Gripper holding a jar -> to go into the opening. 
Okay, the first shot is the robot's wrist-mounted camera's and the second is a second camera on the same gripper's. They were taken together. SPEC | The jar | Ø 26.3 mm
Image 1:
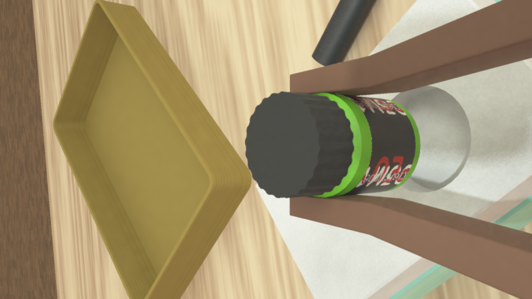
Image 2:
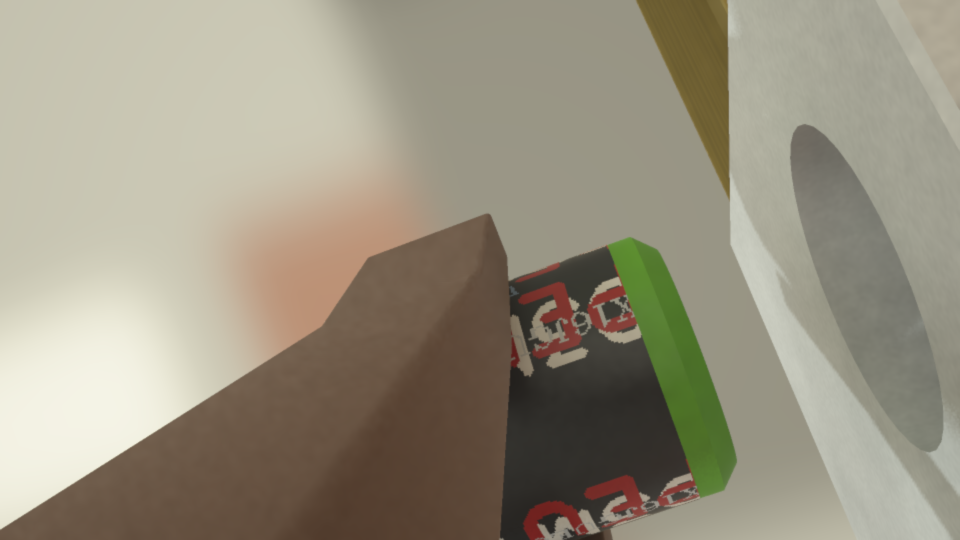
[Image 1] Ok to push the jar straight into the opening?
Yes. It's lined up and straight, so slide it straight in.
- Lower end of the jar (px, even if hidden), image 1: (383, 145)
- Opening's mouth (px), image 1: (420, 139)
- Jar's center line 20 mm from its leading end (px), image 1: (338, 145)
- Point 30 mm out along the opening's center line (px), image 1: (359, 138)
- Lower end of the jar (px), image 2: (695, 354)
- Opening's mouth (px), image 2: (858, 286)
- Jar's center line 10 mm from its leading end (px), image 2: (599, 387)
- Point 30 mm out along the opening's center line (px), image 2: (560, 390)
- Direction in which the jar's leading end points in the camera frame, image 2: [0.93, -0.34, -0.11]
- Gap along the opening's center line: 16 mm
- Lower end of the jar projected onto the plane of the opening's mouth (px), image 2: (856, 298)
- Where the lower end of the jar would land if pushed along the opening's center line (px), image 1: (414, 145)
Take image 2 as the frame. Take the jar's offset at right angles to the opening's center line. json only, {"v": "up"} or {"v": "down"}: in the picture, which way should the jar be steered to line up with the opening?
{"v": "up"}
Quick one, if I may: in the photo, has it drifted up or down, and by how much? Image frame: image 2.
Down, 1 mm
